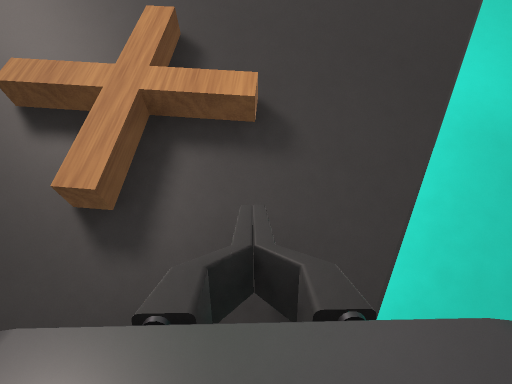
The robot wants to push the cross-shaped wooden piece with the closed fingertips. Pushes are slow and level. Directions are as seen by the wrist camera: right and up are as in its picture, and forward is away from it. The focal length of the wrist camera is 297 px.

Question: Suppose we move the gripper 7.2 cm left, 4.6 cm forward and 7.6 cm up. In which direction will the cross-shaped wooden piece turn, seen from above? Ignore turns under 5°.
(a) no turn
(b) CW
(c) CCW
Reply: a

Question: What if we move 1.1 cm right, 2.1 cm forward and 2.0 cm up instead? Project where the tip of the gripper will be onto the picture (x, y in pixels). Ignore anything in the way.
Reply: (278, 177)

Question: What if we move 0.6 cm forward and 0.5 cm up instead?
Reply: (253, 210)

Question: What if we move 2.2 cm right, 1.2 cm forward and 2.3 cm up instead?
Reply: (304, 167)

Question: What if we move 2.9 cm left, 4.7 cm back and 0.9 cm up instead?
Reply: (123, 210)
